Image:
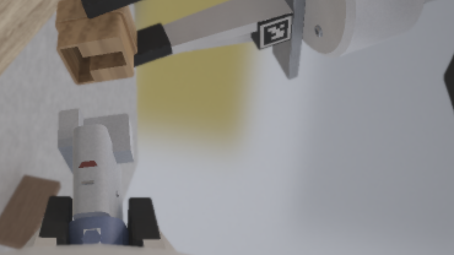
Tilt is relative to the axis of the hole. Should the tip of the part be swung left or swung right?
It should be swung right.
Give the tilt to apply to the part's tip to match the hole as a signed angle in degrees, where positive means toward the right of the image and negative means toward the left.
+3°
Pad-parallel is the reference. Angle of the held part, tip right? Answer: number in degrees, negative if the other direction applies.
-2
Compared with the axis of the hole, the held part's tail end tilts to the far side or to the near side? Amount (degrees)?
Near side, 1°
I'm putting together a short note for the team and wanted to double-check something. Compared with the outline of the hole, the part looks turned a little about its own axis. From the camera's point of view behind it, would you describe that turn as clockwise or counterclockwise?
Clockwise
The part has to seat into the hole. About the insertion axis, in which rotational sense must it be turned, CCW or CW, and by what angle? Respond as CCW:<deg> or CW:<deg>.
CCW:4
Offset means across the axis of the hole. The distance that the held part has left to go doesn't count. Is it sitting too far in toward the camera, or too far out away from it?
Too far in toward the camera
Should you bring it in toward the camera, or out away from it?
Out away from it
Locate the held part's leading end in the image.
[98, 123]
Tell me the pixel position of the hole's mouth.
[96, 62]
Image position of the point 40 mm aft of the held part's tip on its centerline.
[100, 239]
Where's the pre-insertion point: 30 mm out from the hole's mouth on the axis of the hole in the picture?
[94, 131]
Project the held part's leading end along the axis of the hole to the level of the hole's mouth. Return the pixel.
[100, 54]
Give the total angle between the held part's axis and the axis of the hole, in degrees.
3°
